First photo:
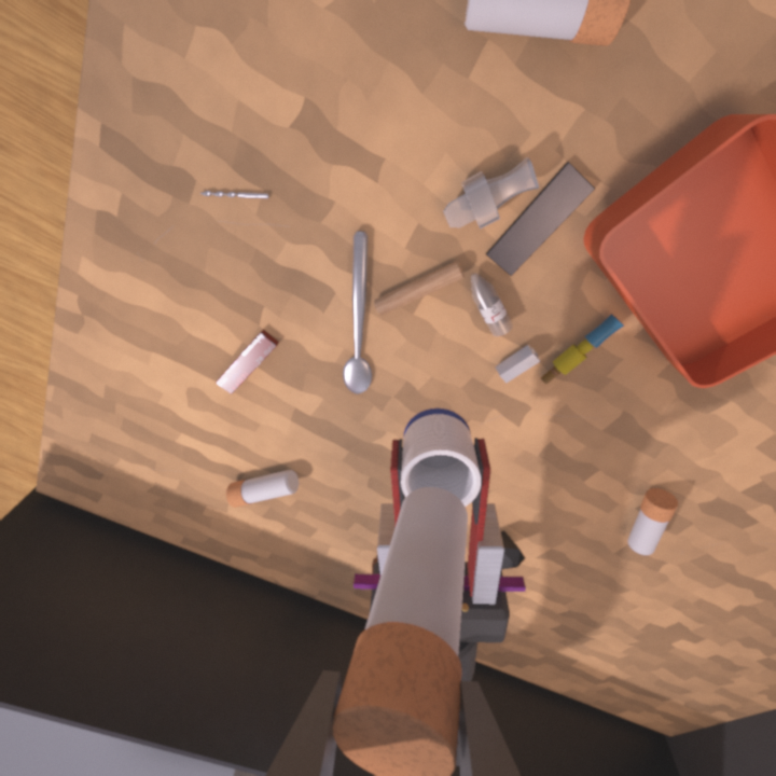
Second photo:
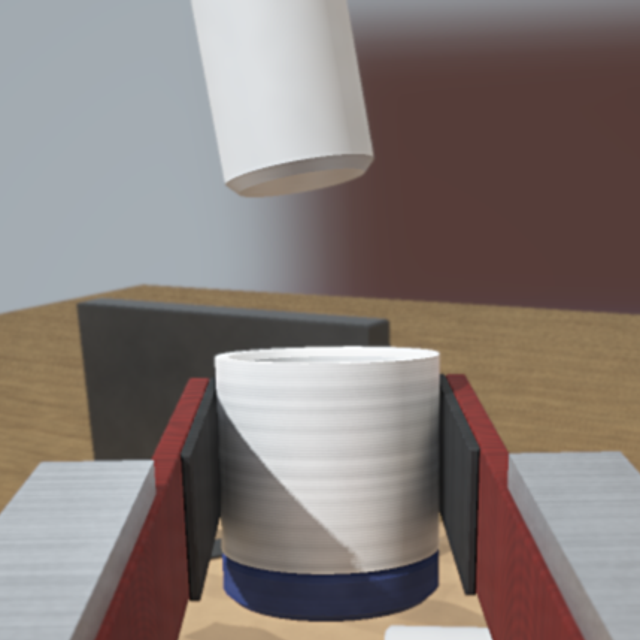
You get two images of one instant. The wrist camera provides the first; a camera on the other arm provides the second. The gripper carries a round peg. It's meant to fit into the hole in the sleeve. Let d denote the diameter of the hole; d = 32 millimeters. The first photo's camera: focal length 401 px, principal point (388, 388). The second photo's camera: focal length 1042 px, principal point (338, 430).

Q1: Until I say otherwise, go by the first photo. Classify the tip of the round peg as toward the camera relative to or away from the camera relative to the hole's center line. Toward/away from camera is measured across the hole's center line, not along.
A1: Toward
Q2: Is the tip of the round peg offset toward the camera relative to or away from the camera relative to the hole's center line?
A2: Toward
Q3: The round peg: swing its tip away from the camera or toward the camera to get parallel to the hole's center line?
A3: Toward
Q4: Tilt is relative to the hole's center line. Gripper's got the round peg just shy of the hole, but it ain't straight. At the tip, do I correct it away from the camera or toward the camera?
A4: Toward
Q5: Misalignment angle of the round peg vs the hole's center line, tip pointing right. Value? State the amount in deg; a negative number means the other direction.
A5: 9
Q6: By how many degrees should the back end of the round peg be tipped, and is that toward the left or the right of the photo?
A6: 9°, toward the right.
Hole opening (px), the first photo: (440, 483)
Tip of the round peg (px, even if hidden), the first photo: (434, 510)
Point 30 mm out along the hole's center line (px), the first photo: (444, 529)
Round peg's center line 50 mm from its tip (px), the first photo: (414, 622)
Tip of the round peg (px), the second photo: (301, 183)
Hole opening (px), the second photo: (327, 354)
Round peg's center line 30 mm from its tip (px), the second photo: (271, 12)
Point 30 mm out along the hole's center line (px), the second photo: (324, 177)
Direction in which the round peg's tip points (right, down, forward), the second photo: [0.18, 0.98, 0.10]
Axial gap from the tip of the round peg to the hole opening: 30.0 mm
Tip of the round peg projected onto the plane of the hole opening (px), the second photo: (305, 351)
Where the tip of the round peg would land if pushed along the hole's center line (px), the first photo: (432, 466)
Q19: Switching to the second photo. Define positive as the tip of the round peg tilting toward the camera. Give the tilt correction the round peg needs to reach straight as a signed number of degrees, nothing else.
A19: -3
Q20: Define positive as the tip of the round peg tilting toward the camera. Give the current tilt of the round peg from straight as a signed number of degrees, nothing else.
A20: 3
